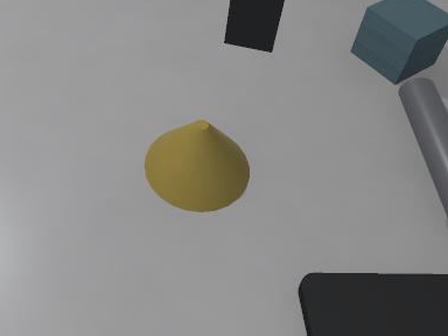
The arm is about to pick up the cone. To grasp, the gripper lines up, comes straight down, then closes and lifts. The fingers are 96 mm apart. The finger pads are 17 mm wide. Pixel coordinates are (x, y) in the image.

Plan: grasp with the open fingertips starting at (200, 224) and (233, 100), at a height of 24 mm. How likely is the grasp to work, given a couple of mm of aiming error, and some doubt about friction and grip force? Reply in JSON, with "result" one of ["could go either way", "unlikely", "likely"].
{"result": "could go either way"}
